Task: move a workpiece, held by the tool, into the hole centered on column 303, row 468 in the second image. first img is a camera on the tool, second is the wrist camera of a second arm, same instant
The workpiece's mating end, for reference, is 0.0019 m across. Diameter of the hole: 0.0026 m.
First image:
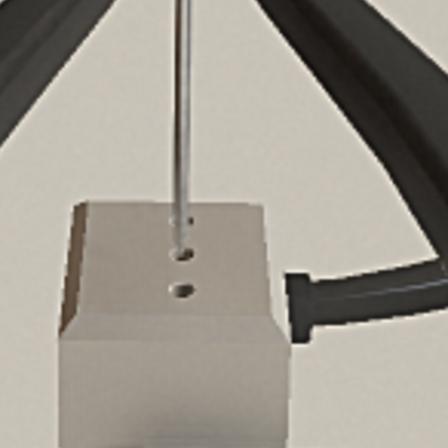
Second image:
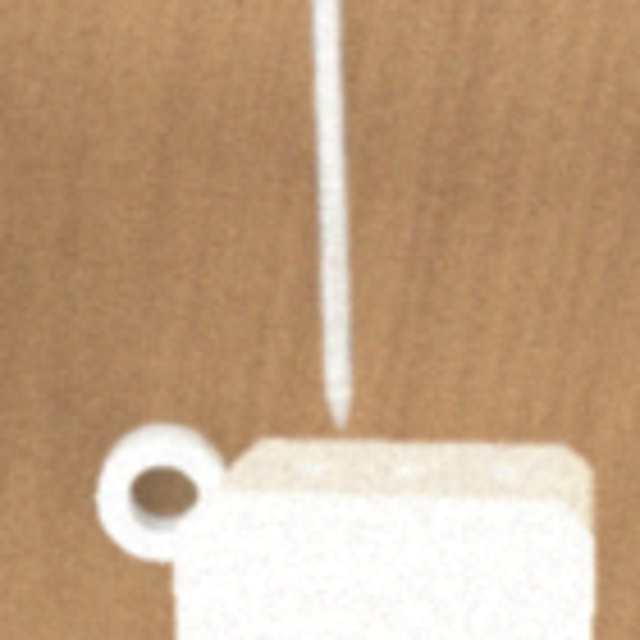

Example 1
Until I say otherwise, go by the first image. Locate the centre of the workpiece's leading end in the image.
(180, 256)

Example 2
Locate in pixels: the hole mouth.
(181, 289)

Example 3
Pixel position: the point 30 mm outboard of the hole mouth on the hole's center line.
(184, 60)

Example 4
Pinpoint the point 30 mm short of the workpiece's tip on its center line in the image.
(183, 32)

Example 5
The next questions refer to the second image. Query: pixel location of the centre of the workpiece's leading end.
(340, 430)

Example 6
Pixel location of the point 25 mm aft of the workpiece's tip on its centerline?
(328, 64)

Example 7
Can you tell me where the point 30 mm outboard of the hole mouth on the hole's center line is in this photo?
(303, 29)

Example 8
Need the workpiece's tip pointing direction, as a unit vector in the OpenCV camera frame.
[0.03, 0.98, 0.21]

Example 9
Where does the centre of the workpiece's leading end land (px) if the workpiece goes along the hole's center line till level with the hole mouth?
(340, 468)

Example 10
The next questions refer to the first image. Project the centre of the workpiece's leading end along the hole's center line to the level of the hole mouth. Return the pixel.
(180, 276)

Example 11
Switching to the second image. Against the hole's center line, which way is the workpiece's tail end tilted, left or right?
left

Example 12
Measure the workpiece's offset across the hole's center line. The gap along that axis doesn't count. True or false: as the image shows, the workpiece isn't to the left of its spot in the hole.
True
